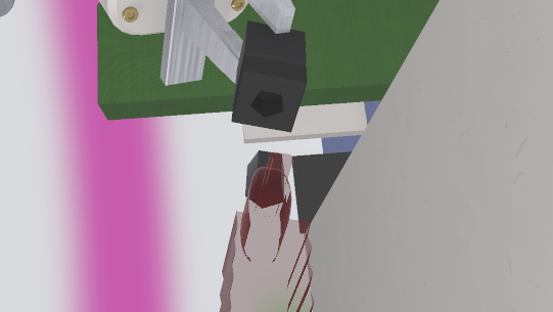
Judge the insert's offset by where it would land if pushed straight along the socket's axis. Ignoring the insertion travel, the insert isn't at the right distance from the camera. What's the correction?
Move it farther from the camera.
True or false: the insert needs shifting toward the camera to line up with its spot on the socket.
False
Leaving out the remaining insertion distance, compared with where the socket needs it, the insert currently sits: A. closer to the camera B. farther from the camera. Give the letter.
A
